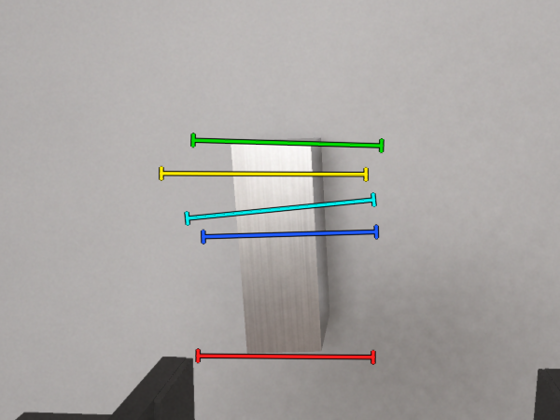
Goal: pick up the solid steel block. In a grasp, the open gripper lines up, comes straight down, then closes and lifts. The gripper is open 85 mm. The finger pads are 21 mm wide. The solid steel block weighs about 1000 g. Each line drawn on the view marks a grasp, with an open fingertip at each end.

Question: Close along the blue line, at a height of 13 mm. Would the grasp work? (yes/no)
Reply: yes
